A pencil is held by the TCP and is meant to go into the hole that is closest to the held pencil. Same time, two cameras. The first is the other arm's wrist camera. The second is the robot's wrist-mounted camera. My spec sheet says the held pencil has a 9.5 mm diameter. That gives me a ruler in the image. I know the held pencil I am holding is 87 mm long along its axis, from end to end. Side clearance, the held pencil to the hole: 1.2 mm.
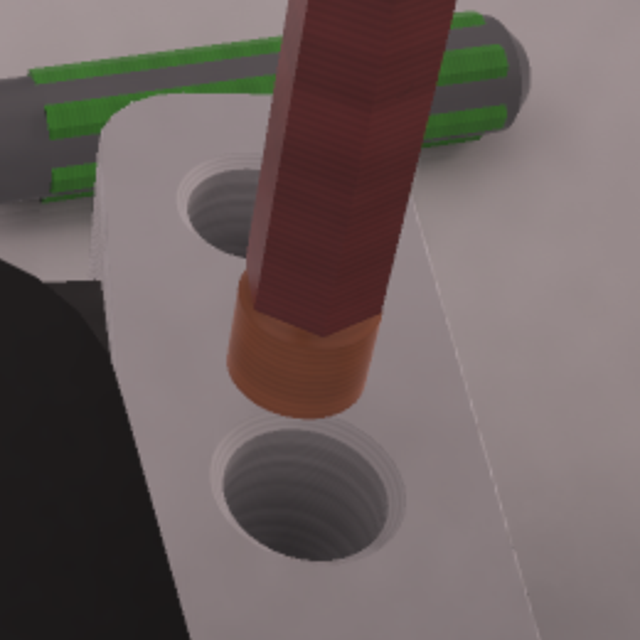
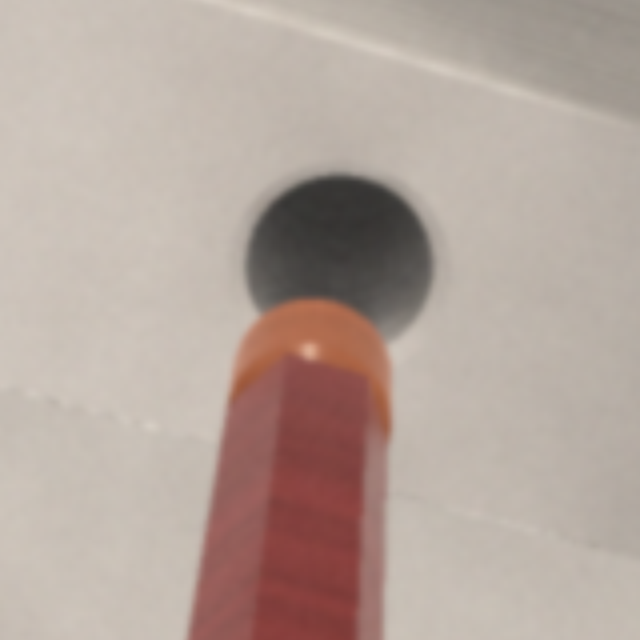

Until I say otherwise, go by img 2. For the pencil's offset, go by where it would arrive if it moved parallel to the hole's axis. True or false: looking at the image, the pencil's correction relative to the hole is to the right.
True
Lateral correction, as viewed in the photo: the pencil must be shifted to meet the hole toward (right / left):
Right
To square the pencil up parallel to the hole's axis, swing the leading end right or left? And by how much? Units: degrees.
left, 1°
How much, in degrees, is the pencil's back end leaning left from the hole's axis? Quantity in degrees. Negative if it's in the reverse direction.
1
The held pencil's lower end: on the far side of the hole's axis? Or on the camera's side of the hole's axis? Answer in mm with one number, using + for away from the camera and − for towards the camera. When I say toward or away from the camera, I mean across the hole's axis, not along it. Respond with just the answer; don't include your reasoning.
2.0
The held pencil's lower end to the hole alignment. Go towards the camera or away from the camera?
towards
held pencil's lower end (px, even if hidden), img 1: (293, 377)
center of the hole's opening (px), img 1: (306, 483)
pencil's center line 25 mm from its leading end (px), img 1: (351, 89)
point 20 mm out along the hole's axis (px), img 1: (351, 290)
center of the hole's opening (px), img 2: (339, 274)
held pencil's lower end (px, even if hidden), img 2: (313, 370)
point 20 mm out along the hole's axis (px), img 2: (338, 406)
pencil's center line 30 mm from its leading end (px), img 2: (290, 609)
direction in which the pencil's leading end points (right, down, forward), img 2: [0.03, -0.58, 0.81]
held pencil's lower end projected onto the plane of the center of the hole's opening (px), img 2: (315, 304)
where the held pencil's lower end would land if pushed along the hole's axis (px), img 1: (274, 472)
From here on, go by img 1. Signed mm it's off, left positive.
2.4 mm
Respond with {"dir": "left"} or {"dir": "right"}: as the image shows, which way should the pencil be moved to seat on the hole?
{"dir": "right"}
